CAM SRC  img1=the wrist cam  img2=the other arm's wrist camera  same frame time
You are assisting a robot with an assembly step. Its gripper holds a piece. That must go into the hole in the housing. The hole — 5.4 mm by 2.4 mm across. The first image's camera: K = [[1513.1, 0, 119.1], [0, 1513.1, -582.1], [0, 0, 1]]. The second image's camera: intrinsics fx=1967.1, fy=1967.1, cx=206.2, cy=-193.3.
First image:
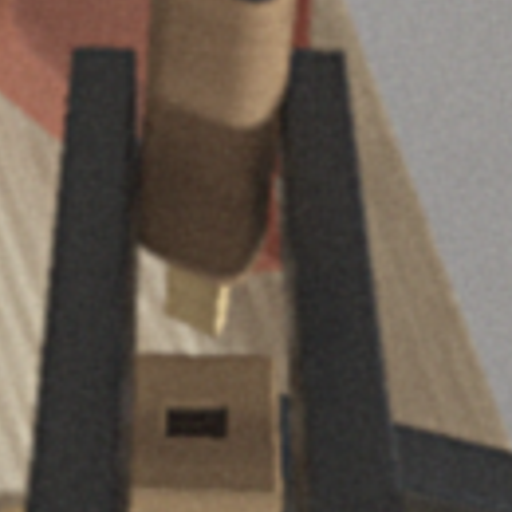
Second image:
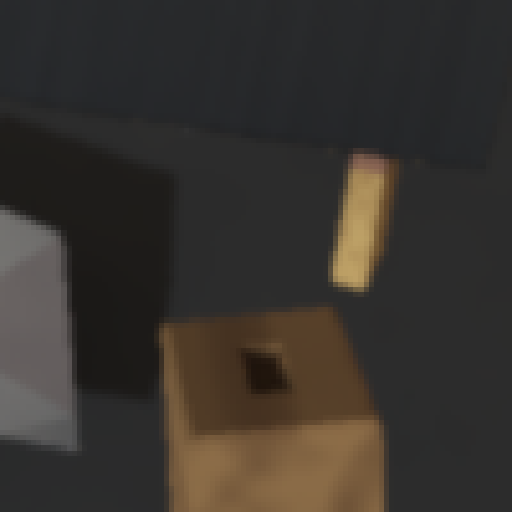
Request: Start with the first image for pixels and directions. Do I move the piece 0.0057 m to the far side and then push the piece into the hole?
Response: Not yet. That move goes the wrong way. Tilt the piece's rear end 3° left and 10° to the near side, pivoting on its tip. Roll it 24° counterclockwise, as seen from its rear end. Move the piece 0.0057 m to the near side. Then guide it straight in.
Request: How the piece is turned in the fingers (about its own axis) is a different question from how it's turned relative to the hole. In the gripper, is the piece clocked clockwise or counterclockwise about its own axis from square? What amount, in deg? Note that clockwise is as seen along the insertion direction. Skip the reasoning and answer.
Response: 24° clockwise
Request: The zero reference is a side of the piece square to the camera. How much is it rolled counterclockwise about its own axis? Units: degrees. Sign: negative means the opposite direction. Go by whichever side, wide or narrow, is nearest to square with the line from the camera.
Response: -19
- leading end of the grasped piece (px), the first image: (193, 318)
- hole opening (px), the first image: (196, 421)
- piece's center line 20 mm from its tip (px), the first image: (208, 155)
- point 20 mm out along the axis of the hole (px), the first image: (196, 307)
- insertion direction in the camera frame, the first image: [0.03, 0.82, 0.57]
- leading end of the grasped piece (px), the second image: (357, 267)
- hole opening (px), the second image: (265, 368)
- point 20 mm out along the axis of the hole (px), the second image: (252, 48)
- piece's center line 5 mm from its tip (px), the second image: (370, 191)
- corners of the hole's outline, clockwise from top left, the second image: (239, 348), (279, 343), (293, 389), (251, 394)
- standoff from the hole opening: 0.0058 m
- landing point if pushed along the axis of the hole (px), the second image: (359, 357)
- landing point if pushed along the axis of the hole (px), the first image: (193, 349)
